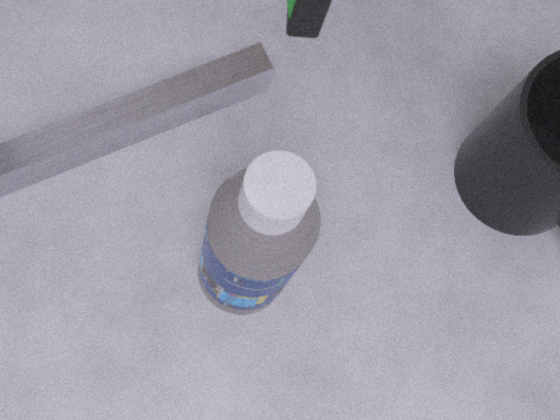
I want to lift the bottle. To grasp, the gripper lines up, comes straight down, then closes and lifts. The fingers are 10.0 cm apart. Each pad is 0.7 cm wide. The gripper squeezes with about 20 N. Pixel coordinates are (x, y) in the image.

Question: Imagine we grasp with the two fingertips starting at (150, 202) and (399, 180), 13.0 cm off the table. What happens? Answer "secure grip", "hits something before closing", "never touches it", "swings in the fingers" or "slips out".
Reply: secure grip
